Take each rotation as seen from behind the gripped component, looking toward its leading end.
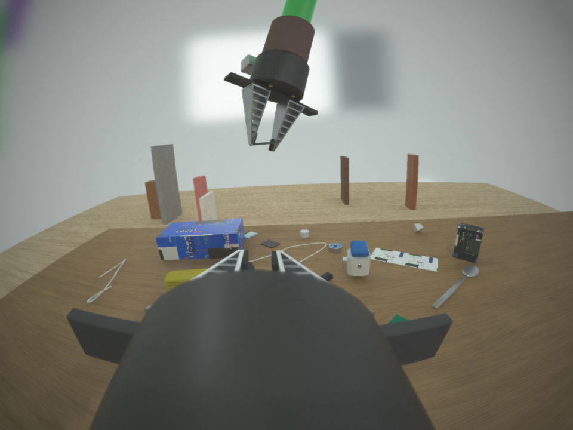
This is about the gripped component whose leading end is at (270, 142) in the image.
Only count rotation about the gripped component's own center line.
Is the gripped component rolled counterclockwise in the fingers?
no
